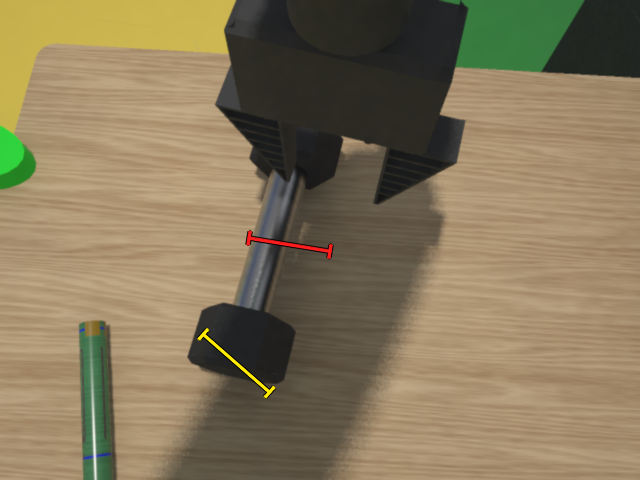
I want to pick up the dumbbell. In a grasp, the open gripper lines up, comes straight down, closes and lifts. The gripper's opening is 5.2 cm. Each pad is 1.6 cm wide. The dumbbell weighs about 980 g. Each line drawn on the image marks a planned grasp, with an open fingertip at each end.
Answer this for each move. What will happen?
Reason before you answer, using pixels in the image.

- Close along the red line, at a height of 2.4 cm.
Open fingertips: (249, 238) and (329, 251)
Way in: clear.
The fingers overlap it by 1.3 cm from their tips.
Width at the pads: 2.3 cm
Once gripped, the pads press on it head-on.
Weight: about 980 g
Center of mass: (271, 240), 0.0 cm horizontally from the middle of where it's gripped
The pads can hold that.
Answer: It's held firmly, and lifts cleanly.
